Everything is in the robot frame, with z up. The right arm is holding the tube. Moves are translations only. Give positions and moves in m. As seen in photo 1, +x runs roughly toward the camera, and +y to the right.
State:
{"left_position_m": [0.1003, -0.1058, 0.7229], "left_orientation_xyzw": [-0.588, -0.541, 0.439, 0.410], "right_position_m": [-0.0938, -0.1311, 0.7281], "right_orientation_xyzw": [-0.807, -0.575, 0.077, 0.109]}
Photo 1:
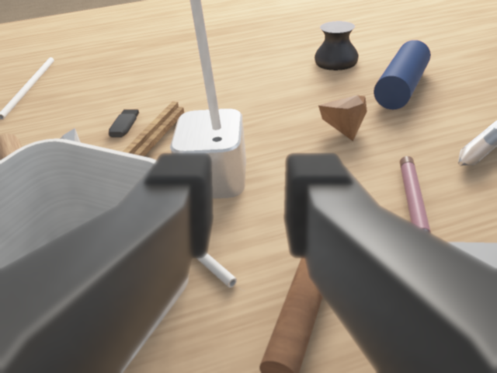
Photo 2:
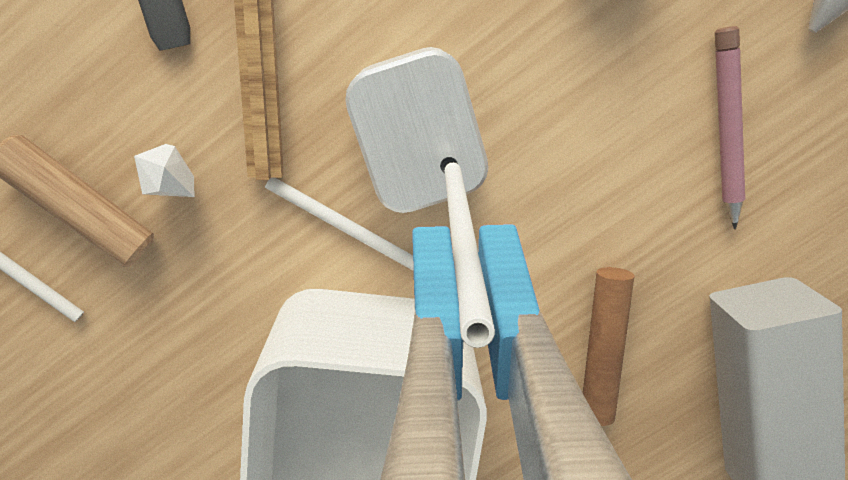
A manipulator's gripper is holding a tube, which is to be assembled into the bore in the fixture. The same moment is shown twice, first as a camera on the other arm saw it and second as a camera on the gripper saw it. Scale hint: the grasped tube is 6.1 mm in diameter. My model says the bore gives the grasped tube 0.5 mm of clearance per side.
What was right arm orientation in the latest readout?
[-0.807, -0.575, 0.077, 0.109]
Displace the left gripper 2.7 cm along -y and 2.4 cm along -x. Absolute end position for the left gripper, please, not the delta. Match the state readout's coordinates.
[0.0763, -0.1328, 0.7229]
